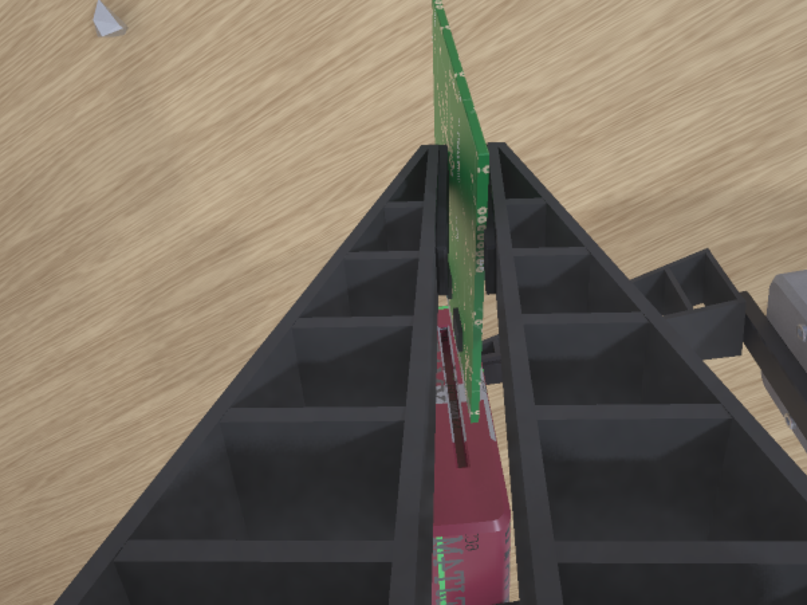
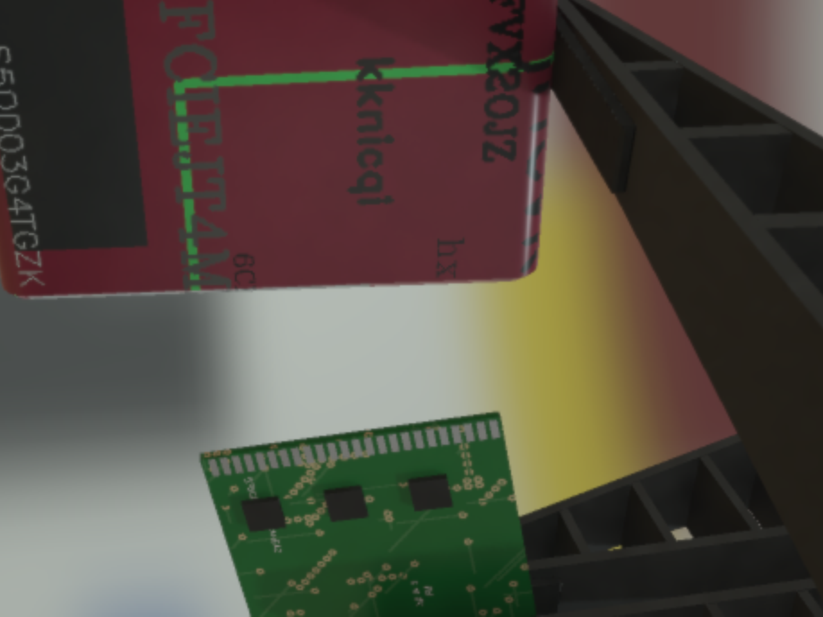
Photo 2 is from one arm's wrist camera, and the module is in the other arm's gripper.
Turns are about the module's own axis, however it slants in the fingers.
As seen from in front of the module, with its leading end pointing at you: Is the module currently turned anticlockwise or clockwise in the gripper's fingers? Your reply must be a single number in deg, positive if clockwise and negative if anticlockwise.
8
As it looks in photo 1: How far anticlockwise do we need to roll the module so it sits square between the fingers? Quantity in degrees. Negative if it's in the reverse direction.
-8
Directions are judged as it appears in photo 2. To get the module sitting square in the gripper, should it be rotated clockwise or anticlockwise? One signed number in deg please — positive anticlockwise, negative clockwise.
8
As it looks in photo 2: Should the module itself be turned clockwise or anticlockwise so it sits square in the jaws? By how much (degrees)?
Anticlockwise, 8 degrees
